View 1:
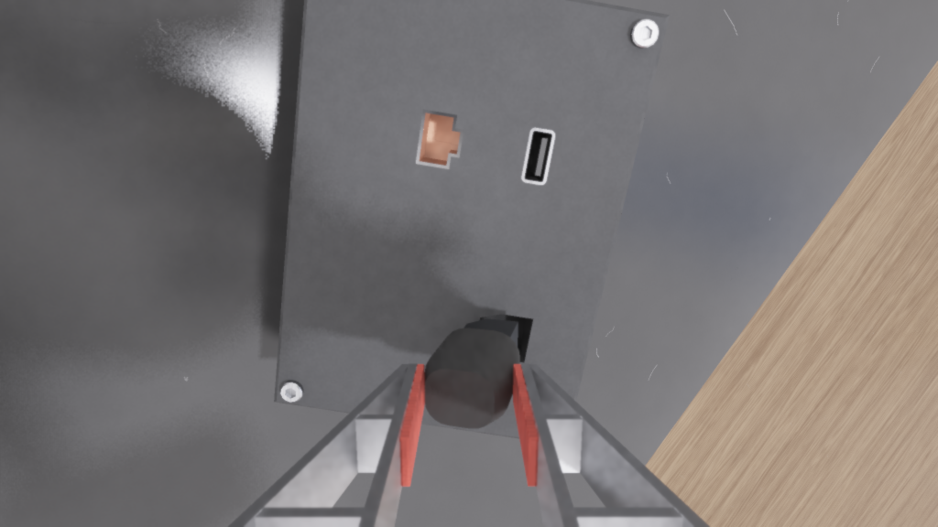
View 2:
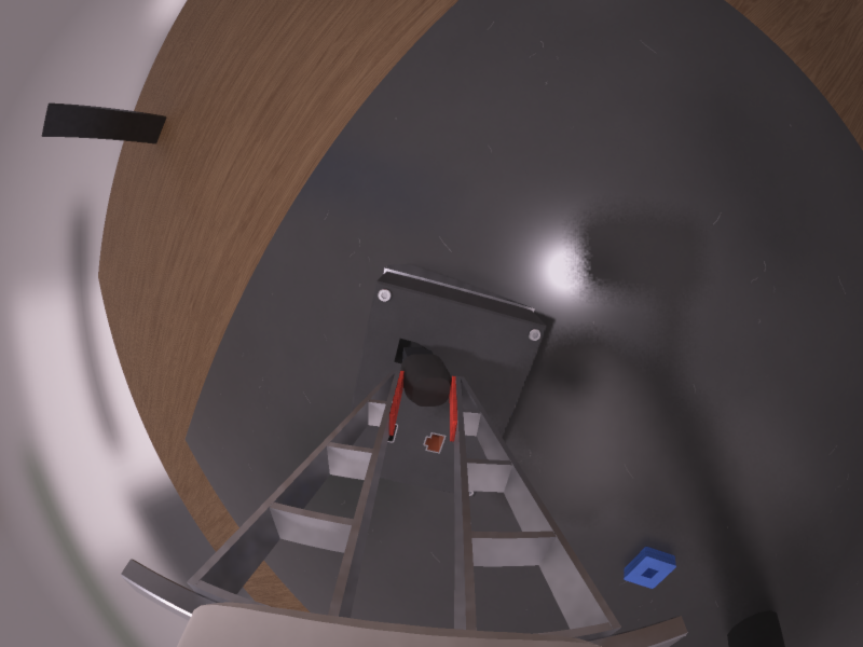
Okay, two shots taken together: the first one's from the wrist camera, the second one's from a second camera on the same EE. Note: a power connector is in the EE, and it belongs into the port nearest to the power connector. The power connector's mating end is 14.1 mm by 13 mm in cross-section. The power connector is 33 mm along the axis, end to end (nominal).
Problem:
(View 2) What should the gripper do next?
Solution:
Tilt the power connector's back end 14 degrees to the left, pivoting on its leading end. Twist it 9 degrees clockwise, as seen from its back end. Shift the power connector 3 mm to the left. Then guide it straight in.
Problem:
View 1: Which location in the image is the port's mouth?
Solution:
(503, 337)
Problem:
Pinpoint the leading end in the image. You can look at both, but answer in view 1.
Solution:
(492, 341)
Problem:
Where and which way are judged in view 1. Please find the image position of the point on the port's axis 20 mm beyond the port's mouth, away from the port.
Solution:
(507, 369)
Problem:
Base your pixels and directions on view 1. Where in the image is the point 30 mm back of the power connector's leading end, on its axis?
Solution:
(462, 392)
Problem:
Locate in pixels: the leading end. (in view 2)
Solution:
(416, 358)
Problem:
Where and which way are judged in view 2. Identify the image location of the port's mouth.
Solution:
(411, 353)
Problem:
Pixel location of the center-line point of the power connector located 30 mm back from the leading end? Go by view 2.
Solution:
(429, 388)
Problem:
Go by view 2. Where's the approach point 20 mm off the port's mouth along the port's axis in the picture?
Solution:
(407, 370)
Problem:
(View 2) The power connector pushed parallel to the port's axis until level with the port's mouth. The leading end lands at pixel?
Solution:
(417, 355)
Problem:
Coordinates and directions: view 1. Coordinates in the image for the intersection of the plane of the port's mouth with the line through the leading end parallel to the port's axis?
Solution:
(491, 335)
